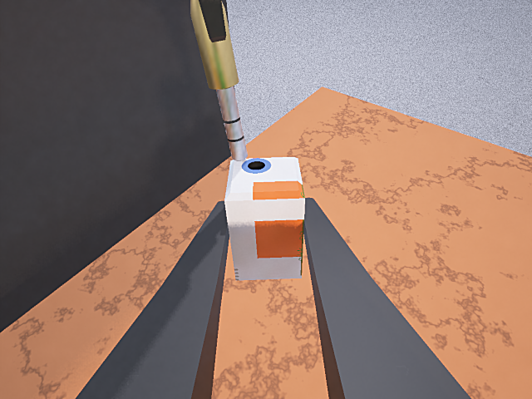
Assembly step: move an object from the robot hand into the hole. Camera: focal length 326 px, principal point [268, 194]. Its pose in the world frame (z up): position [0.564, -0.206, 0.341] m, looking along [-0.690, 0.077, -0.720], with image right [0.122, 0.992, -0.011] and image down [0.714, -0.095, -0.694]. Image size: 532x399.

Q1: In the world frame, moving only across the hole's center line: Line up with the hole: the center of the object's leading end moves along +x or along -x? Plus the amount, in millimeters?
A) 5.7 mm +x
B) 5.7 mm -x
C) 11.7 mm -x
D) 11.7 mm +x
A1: A
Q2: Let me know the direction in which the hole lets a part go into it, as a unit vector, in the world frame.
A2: [0.18, 0.00, -0.98]
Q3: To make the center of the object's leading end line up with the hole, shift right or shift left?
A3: Right
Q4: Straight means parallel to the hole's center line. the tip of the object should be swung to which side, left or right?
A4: left
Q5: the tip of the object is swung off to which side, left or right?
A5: right
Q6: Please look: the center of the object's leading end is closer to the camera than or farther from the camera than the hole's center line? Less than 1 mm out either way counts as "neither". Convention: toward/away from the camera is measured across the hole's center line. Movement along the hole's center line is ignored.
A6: Farther
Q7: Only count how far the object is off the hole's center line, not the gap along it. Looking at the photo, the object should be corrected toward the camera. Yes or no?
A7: Yes
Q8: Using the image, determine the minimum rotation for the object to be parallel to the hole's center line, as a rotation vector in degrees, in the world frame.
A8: [-6, 1, -1]
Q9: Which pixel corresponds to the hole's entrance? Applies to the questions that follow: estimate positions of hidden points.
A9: [256, 165]
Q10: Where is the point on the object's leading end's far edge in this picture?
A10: [240, 155]
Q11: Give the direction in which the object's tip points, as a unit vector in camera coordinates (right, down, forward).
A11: [0.14, 0.81, 0.58]
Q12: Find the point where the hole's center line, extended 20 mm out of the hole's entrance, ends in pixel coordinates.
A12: [253, 117]
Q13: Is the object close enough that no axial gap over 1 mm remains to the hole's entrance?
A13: Yes
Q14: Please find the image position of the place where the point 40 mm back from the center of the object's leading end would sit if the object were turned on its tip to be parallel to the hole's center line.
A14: [230, 52]
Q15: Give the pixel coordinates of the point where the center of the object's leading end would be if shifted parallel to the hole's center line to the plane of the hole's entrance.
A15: [240, 159]
